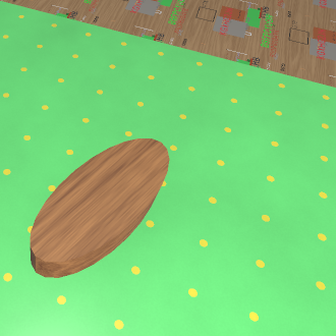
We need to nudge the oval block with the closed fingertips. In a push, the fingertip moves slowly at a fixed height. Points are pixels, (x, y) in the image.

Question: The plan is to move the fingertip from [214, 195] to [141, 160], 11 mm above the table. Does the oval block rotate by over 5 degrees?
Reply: Yes
